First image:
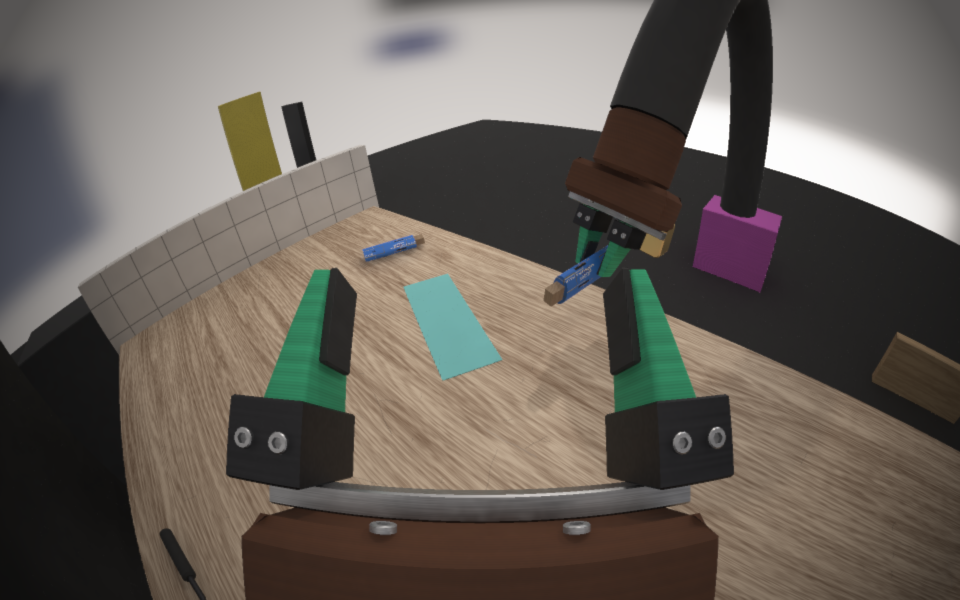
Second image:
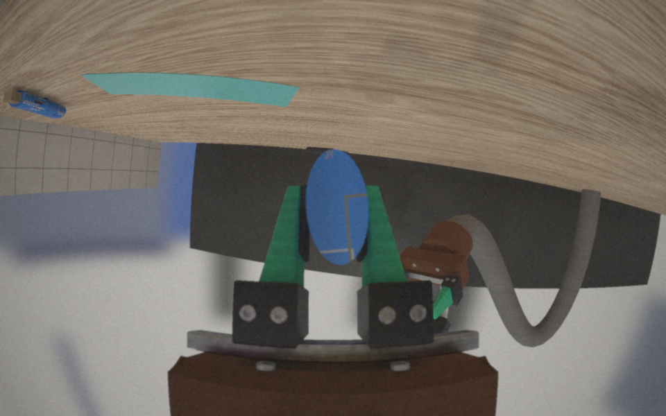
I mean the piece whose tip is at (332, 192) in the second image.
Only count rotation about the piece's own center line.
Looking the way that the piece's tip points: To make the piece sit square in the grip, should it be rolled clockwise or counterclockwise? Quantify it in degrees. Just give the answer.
4.5 degrees clockwise
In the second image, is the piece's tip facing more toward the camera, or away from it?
away
